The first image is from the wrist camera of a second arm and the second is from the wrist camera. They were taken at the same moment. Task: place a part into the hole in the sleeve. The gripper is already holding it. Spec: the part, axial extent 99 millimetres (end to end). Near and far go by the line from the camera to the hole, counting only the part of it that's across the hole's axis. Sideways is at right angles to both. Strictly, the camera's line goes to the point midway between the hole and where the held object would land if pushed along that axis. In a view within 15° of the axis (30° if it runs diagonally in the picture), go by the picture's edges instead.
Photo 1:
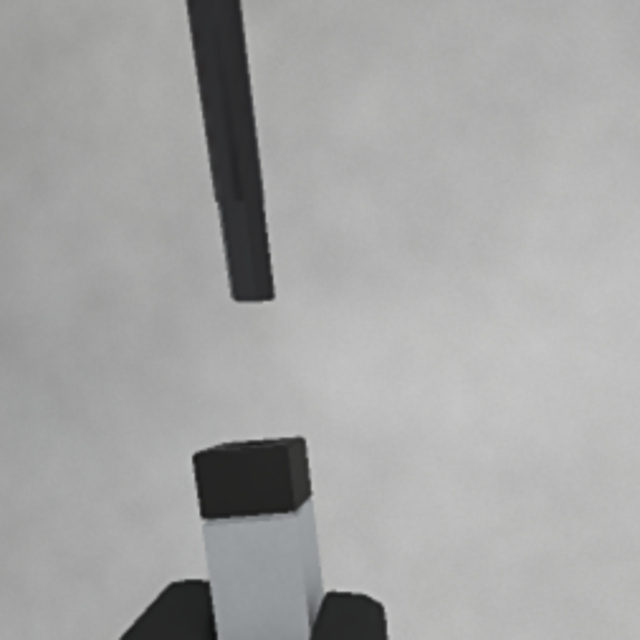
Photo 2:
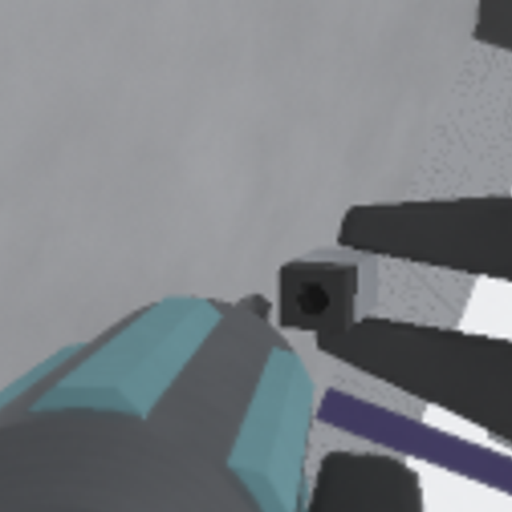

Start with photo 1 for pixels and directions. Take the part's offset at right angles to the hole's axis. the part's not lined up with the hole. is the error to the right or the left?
to the right

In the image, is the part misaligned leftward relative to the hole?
No

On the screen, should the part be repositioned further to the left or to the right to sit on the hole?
It should be repositioned further to the left.

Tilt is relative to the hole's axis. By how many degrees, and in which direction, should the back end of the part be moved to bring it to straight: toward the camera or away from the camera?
13°, away from the camera

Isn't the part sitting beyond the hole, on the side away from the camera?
Yes

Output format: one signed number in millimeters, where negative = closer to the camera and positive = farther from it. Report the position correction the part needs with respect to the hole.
-3

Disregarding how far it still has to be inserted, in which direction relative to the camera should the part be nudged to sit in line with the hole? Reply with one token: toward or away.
toward
